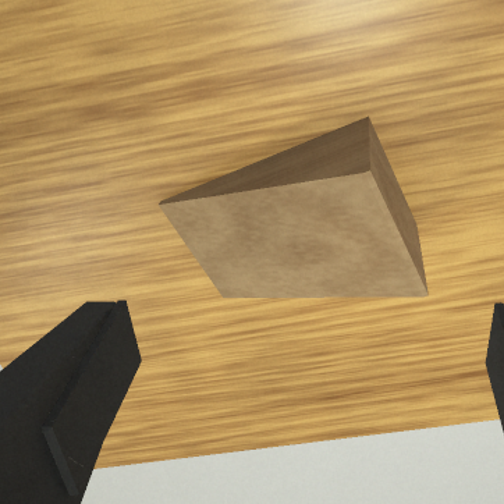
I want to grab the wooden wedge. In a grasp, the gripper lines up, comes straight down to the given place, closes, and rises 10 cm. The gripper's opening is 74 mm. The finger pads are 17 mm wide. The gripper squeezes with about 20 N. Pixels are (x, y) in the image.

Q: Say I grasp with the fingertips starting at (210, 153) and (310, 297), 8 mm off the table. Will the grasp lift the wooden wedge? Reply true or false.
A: true
